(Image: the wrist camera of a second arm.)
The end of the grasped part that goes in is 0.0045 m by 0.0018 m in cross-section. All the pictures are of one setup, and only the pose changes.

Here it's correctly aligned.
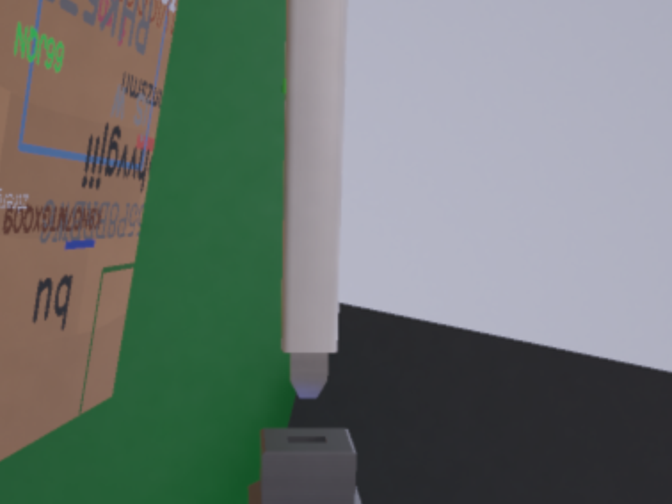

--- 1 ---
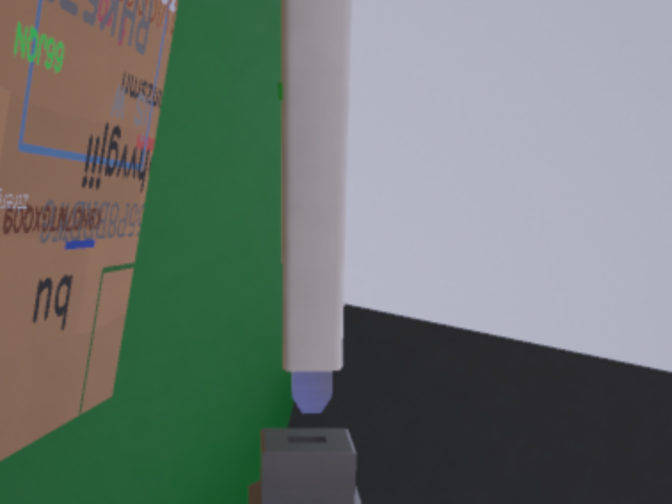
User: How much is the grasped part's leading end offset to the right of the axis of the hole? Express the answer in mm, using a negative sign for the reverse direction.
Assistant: 0.5
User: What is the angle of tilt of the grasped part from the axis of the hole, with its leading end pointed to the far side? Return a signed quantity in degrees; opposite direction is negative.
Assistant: 10
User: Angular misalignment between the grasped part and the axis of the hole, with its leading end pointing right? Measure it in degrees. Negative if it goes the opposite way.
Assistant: 1
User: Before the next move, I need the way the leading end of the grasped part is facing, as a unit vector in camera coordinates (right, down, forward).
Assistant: [0.03, 0.90, 0.44]
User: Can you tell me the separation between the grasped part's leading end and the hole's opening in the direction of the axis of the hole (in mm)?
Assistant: 5.8 mm

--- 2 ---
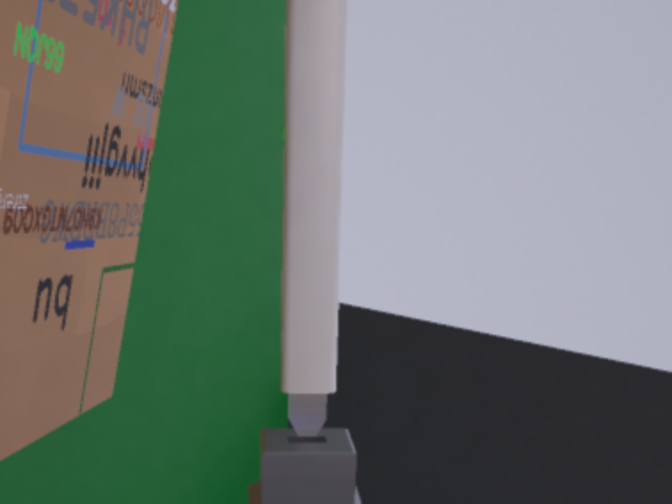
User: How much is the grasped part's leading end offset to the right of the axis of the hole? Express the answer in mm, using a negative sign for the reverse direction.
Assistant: 0.0
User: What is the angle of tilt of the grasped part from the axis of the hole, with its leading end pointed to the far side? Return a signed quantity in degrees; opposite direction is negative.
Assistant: 0
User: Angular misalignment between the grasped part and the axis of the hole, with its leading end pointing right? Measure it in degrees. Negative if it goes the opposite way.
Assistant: 0
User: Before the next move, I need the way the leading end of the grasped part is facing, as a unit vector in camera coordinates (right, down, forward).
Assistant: [0.00, 0.96, 0.28]
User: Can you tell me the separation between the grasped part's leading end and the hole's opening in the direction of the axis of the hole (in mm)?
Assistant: 0.5 mm

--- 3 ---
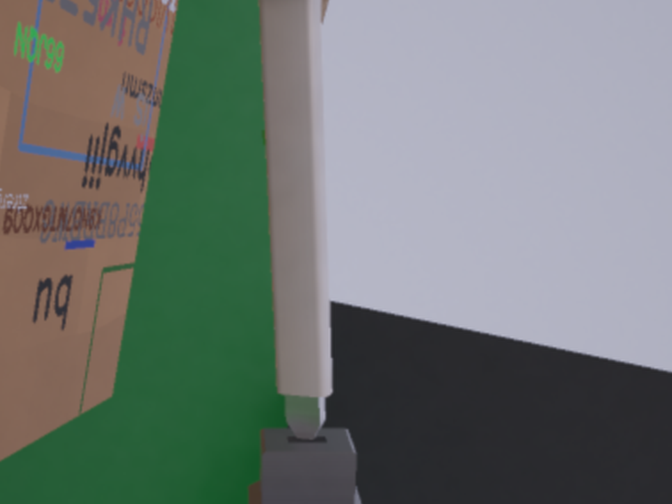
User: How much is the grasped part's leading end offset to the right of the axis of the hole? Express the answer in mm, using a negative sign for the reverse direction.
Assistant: -0.1
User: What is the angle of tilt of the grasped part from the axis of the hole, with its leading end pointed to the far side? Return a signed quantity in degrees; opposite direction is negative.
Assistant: 1
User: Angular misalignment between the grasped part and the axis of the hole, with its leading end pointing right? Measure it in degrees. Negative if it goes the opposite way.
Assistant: 3
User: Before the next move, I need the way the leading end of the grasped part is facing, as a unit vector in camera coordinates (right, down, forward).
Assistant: [0.06, 0.96, 0.29]
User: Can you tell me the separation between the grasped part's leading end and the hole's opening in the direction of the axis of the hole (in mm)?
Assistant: 0.2 mm
